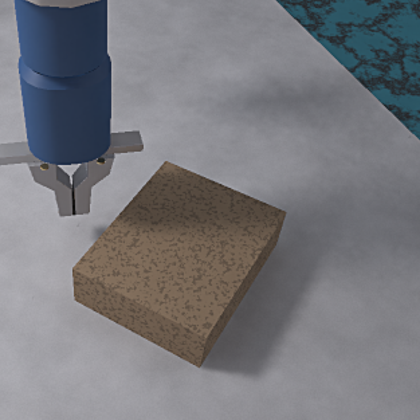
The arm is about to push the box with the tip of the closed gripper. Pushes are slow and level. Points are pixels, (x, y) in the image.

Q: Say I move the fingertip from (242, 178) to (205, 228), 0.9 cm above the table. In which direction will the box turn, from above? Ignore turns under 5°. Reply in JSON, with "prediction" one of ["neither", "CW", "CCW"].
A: {"prediction": "neither"}
